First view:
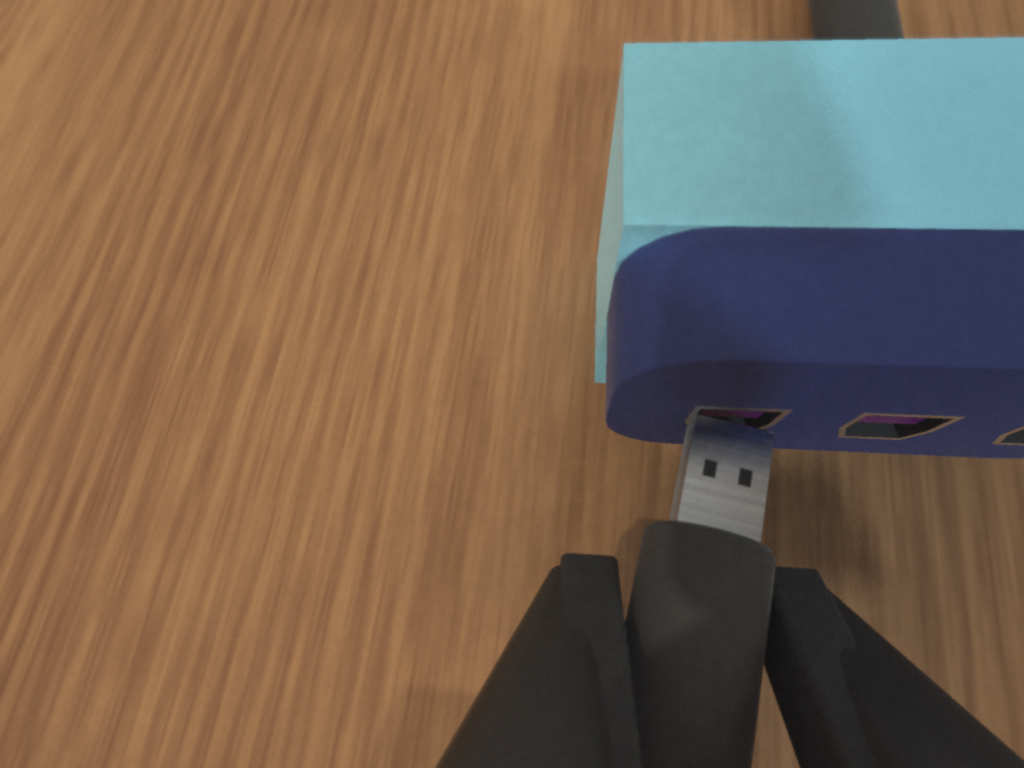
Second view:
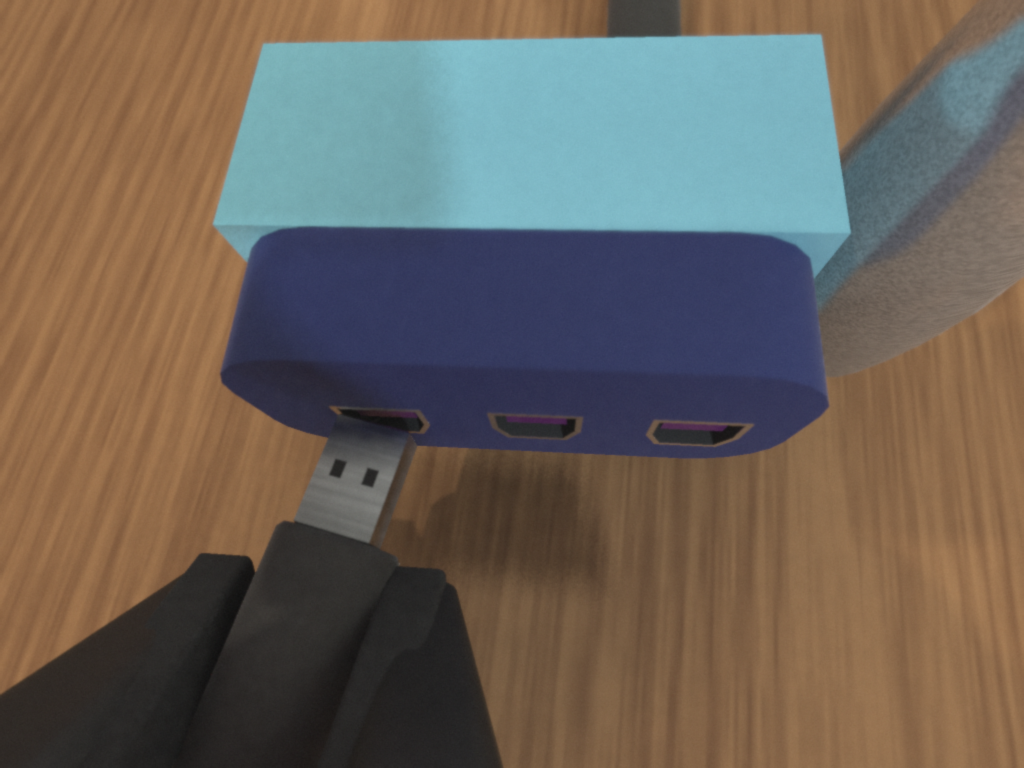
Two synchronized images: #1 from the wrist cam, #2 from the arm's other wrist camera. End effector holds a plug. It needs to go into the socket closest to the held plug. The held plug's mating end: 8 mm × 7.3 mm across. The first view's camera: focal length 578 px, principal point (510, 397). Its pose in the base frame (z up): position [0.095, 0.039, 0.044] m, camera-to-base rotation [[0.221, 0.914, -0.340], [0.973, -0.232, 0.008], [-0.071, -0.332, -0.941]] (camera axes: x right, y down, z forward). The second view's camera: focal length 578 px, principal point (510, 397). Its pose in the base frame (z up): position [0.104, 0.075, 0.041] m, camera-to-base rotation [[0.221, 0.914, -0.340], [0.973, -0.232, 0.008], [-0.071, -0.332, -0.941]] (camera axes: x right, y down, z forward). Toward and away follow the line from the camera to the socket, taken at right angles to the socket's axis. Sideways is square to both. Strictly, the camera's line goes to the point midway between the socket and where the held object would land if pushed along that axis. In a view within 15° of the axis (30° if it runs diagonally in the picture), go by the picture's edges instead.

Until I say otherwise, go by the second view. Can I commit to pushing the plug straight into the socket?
Not yet. Swing the plug's rear end 12° right, pivoting on its tip. Move the plug 1.1 mm to the near side. Then guide it straight in.
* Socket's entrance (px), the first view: (731, 420)
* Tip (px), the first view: (724, 432)
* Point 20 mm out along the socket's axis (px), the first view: (743, 616)
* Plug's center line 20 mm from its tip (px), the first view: (694, 619)
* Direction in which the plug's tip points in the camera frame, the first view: [0.28, -0.89, 0.35]
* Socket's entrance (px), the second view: (385, 420)
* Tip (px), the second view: (382, 432)
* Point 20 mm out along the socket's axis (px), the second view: (357, 616)
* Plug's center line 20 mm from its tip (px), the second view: (310, 619)
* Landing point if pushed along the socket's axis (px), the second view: (384, 423)
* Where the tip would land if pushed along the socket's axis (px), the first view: (724, 423)
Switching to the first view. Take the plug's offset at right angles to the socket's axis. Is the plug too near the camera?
No
